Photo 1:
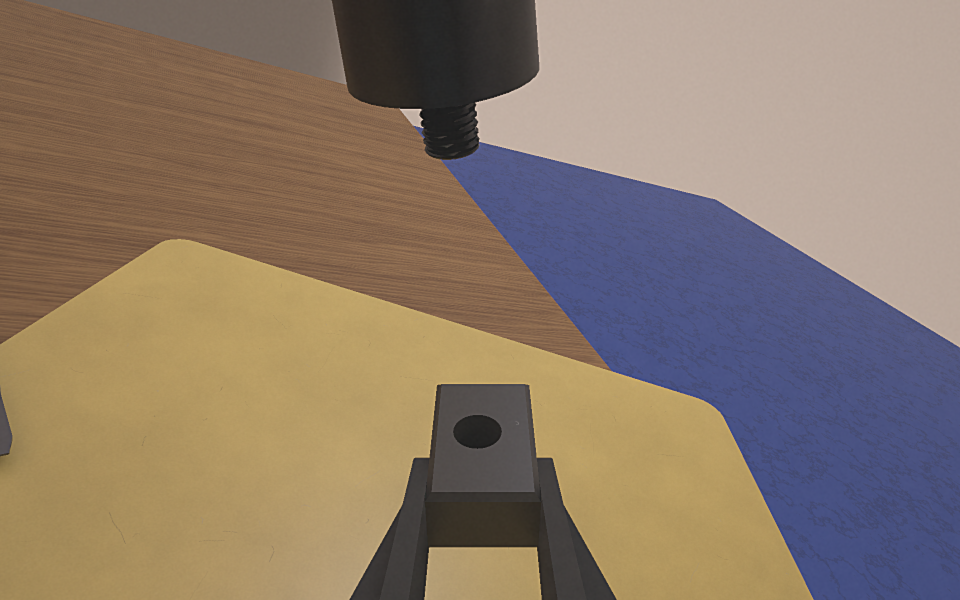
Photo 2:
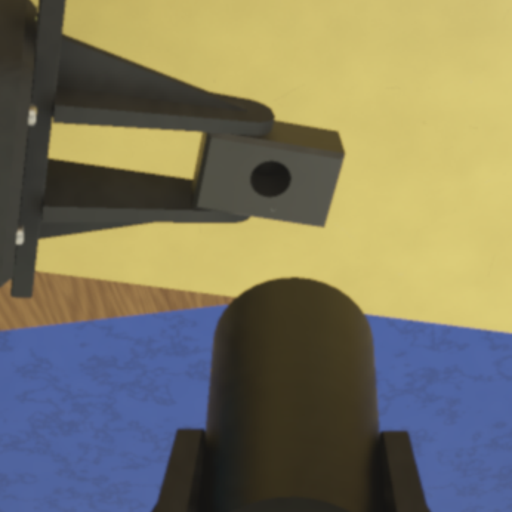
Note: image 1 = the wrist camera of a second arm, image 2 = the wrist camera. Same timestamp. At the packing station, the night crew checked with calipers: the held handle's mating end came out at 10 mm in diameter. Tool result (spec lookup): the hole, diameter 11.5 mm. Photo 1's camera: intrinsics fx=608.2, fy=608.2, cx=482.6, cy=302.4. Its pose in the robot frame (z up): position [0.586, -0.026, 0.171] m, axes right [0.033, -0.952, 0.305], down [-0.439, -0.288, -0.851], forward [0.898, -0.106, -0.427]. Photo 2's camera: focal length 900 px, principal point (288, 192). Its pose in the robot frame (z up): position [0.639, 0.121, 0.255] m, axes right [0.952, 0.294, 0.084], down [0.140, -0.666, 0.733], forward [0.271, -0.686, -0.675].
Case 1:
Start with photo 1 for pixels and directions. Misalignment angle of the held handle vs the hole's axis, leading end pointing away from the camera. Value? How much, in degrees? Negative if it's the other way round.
+7

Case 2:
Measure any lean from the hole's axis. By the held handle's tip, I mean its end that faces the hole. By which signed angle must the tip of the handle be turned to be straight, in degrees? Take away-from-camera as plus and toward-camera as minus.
-7°

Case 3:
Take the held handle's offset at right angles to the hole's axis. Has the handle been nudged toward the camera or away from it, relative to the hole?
Toward it

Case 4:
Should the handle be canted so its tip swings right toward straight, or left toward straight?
Left

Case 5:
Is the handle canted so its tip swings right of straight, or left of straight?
Right
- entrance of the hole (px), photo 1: (477, 431)
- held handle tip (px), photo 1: (452, 148)
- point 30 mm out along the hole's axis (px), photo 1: (476, 324)
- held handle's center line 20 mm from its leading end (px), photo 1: (437, 28)
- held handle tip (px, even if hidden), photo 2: (293, 313)
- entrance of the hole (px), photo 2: (270, 179)
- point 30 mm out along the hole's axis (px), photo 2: (279, 236)
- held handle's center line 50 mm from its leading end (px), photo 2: (292, 476)
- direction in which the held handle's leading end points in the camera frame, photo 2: [0.01, -0.39, 0.92]
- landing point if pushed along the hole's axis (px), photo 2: (271, 165)
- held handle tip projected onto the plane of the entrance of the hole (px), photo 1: (459, 433)
